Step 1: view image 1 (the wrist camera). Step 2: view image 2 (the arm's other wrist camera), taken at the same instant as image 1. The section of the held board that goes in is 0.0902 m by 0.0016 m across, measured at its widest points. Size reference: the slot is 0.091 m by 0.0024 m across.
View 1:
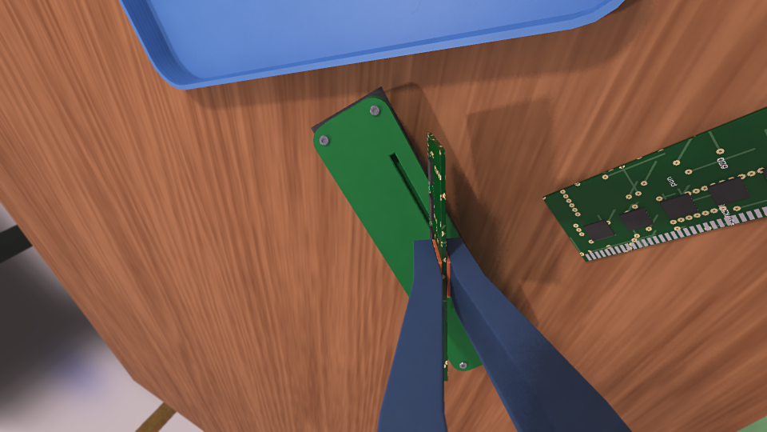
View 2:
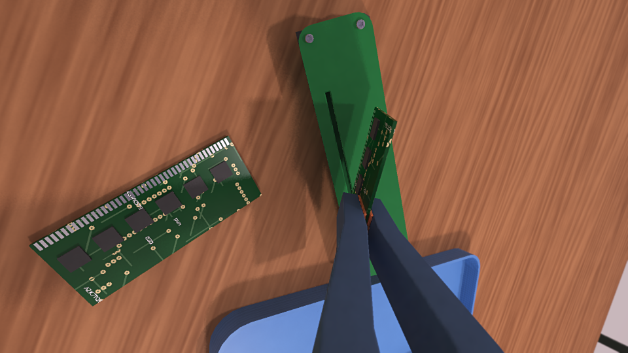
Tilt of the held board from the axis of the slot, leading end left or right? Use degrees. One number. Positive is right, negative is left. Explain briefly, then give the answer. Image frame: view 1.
Leading end at (431, 236)
30 mm back along its center line: (441, 270)
If it were straight, that would be at (441, 270)
The difference has a component of 0.0 px right
At about 2.78 px/mm, that's 0.0 / 2.78 = 0.0 mm
Its back end leans asin(0.0 / 30) = 0° that way
=> 0
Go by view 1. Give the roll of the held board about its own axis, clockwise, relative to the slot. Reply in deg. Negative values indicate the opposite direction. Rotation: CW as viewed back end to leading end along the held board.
25
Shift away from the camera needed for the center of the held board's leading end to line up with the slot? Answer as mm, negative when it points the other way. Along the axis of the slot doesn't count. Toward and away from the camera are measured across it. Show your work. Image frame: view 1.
View 1: leading end at (431, 236), slot at (440, 239)
View 2: leading end at (353, 191), slot at (346, 175)
Let g be the gap along the axis, d the offset away from view 1's camera, and s the offset to the right in view 1
s ≈ -3.1 mm
In view 1 it looks -2.5 mm out along the axis: 0.44 g + 0.9 d + 0.02 s = -2.5
In view 2 it looks 9.3 mm out along the axis: 0.36 g - 0.91 d - 0.21 s = 9.3
Solving: g = 7.7 mm, d = -6.5 mm
=> 6.5
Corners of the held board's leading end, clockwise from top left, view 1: (427, 138), (431, 137), (435, 317), (432, 318)
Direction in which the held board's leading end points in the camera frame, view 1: [0.01, -0.36, 0.93]
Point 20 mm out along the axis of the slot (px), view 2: (350, 189)
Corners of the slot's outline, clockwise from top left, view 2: (325, 95), (330, 94), (363, 241), (359, 241)
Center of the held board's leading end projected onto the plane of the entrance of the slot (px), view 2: (352, 185)
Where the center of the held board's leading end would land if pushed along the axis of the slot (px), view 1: (429, 229)
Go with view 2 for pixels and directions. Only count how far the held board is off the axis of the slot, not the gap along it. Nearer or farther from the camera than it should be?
farther
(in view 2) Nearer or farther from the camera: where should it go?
nearer
